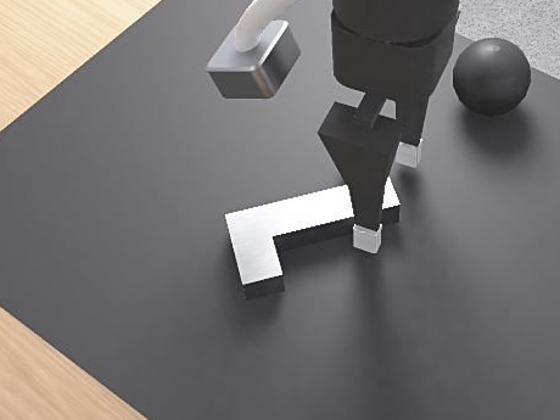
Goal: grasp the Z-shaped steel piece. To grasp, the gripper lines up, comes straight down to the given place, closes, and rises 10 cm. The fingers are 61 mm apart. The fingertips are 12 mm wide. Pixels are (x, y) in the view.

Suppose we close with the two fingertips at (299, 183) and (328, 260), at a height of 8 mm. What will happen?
It's held firmly, and lifts cleanly.
